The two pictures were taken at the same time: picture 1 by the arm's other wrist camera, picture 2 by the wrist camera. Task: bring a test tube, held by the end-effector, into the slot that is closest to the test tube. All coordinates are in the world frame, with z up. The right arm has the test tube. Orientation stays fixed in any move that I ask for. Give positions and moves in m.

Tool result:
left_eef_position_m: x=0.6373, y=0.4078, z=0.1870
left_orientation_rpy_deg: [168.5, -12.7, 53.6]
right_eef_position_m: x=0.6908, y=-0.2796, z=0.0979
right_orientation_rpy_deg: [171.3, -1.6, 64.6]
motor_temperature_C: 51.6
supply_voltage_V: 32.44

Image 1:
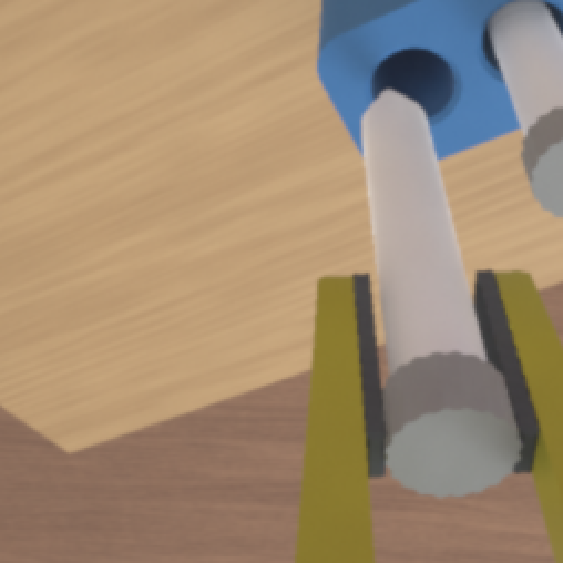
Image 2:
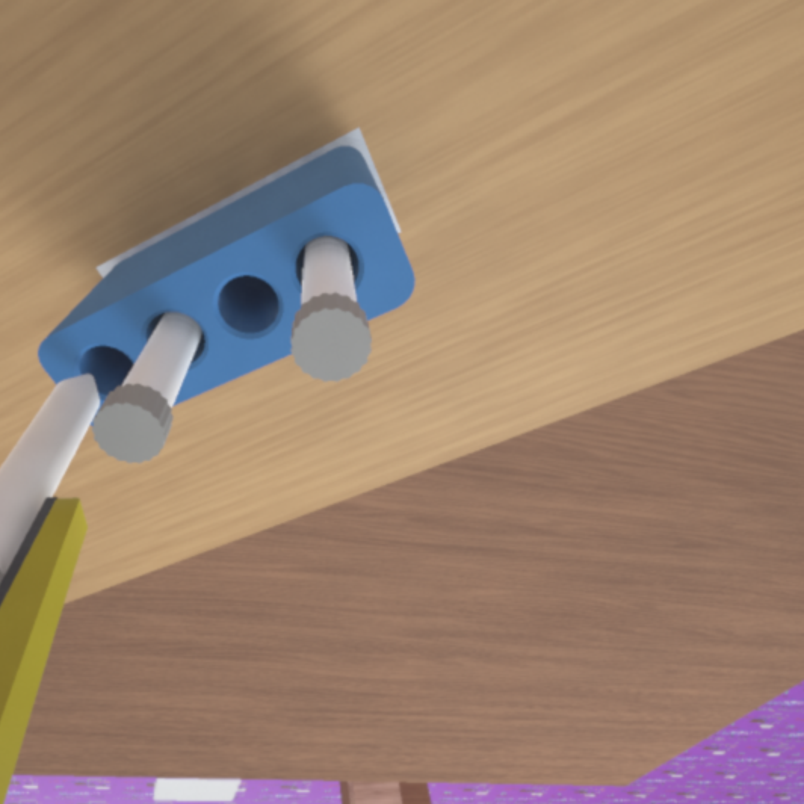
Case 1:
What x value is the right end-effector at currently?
0.6908 m
